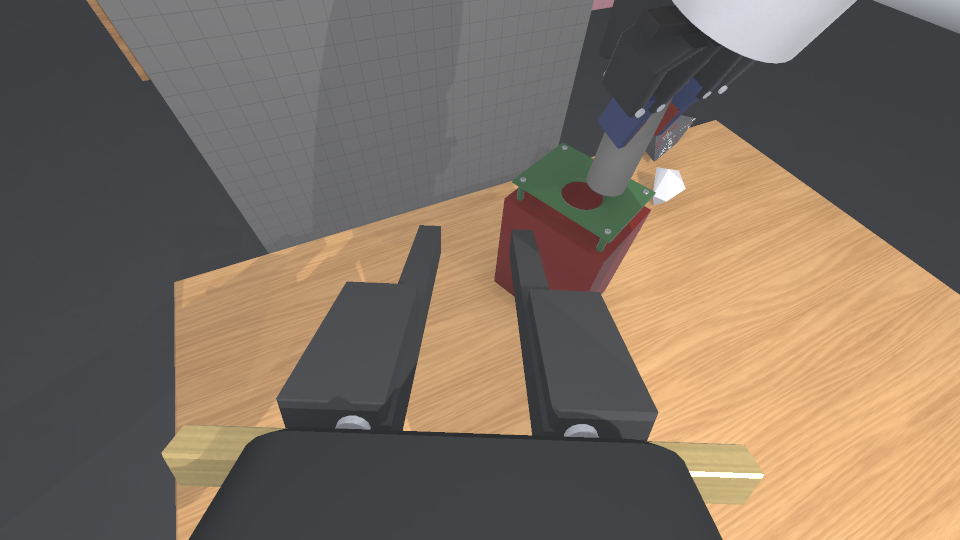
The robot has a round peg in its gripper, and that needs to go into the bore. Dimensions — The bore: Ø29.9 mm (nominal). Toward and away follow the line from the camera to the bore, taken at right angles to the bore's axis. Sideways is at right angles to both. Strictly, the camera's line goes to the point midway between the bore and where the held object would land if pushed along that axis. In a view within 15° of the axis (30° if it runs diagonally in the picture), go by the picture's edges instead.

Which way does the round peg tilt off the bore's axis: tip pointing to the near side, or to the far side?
near side

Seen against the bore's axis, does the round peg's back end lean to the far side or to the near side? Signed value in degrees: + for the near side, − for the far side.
-4.1

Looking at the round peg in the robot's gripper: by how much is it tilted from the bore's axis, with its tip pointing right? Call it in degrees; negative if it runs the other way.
-2.5

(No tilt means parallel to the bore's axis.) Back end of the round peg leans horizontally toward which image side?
Right
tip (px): (604, 185)
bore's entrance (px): (582, 193)
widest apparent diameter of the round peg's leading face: 34 px
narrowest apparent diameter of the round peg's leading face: 20 px
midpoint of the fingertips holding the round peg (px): (630, 128)
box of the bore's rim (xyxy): [561, 179, 603, 208]
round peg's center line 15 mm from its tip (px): (612, 167)
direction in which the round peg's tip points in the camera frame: [-0.11, 0.62, 0.77]
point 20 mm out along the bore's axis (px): (590, 171)
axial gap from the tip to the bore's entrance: 10 mm
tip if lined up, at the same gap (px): (586, 183)
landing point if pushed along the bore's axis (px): (600, 196)
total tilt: 4.8°
